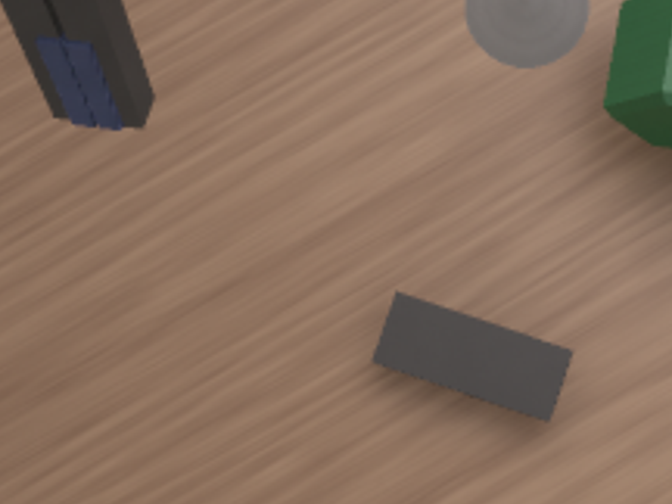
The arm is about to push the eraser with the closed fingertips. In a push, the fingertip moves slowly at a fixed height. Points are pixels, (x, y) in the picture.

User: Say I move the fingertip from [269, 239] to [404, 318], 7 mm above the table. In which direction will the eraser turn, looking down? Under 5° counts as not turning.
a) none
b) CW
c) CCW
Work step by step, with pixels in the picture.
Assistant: In the picture, it goes mostly right.
The center of mass is at [473, 357].
The push's line passes through the center of mass.
Pushing right, through the center of mass, slides it with almost no turn.
Answer: a
